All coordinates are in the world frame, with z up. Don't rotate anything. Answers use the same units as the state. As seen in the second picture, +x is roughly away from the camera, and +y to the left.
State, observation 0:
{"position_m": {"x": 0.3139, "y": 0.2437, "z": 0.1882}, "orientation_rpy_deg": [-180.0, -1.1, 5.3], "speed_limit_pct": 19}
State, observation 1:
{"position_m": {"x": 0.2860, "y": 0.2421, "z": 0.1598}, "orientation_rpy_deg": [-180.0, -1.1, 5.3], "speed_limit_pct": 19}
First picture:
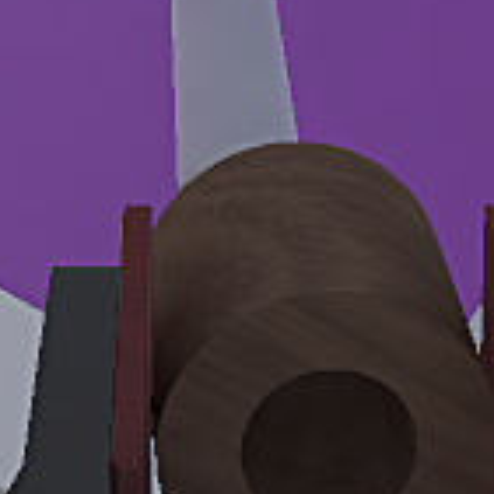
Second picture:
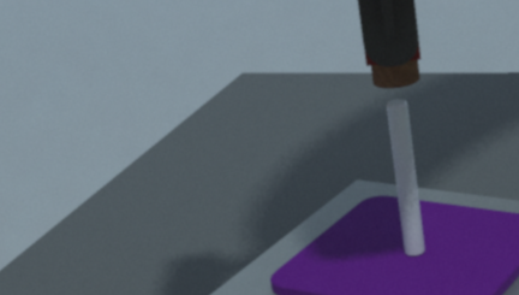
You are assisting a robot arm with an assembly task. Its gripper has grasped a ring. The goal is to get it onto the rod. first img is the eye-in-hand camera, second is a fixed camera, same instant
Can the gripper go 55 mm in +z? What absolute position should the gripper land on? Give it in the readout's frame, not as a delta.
{"x": 0.2860, "y": 0.2421, "z": 0.2148}
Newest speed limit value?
19%
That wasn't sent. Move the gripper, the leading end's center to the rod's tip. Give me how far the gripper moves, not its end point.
{"x": -0.0025, "y": 0.0007, "z": -0.0071}
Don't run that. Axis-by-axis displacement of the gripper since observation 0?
{"x": -0.0279, "y": -0.0016, "z": -0.0284}
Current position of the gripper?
{"x": 0.2860, "y": 0.2421, "z": 0.1598}
